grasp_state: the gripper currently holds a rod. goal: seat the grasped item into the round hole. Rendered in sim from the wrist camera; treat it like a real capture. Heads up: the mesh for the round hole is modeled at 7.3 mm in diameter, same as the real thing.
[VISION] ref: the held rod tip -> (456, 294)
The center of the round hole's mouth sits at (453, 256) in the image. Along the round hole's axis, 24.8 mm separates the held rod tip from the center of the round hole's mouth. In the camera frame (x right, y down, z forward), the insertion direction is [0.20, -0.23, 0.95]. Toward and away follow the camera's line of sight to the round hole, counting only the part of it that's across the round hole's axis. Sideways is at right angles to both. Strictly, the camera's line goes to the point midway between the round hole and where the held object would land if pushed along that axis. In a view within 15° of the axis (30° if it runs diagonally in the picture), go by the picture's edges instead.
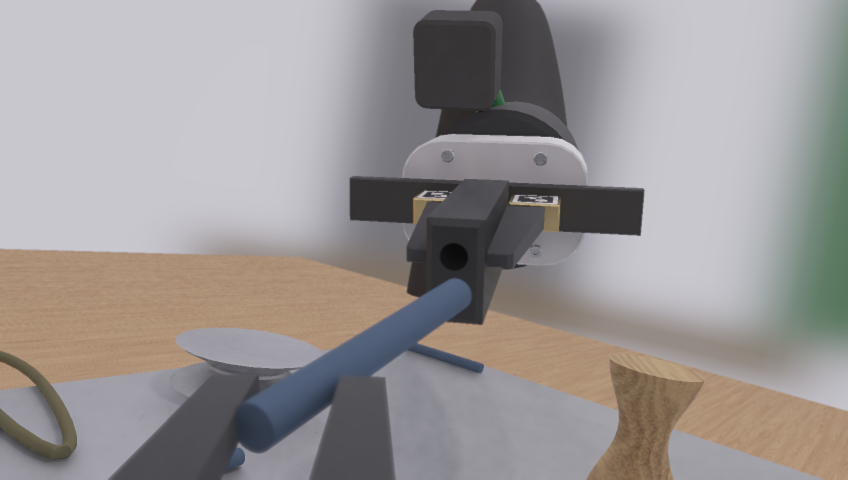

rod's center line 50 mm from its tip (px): (331, 376)
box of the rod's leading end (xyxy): [441, 278, 471, 310]
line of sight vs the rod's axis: 28 deg
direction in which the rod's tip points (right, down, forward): [0.43, -0.19, 0.88]
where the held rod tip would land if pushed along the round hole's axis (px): (471, 264)
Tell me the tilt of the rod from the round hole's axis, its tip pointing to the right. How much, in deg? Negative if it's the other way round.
13
